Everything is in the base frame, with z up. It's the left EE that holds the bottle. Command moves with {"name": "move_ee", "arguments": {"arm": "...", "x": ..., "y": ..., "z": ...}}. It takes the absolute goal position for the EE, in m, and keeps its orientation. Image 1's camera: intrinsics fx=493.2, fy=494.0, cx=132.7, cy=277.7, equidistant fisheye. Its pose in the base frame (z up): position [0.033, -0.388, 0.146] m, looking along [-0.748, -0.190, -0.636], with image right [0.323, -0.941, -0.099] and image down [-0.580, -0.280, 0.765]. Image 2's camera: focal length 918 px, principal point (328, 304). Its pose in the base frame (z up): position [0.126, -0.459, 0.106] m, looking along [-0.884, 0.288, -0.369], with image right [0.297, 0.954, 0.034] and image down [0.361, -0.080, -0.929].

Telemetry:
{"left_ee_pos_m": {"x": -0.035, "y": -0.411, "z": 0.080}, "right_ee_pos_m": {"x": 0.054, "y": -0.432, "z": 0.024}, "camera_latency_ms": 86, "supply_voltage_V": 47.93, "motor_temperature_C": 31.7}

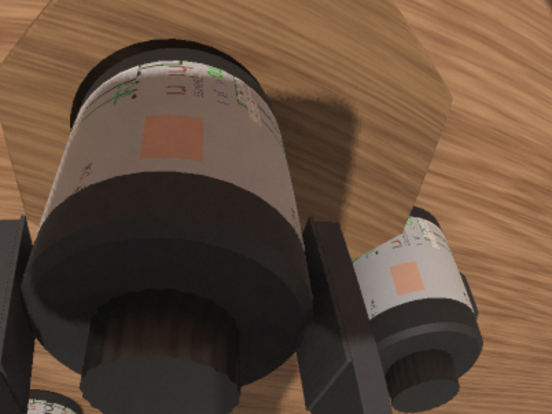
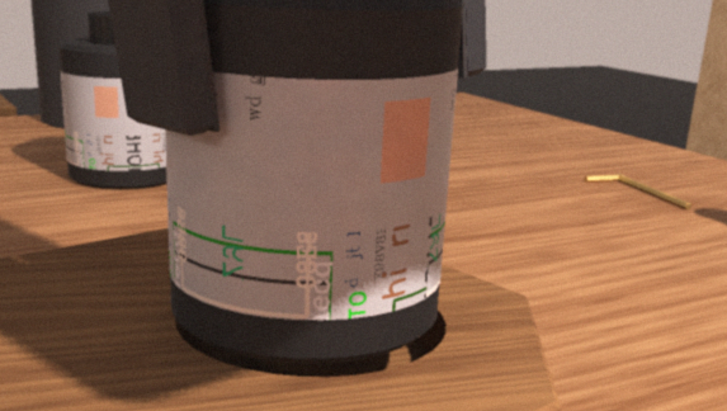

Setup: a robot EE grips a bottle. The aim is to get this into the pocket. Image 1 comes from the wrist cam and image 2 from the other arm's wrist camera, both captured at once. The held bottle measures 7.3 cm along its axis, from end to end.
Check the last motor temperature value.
31.7 C
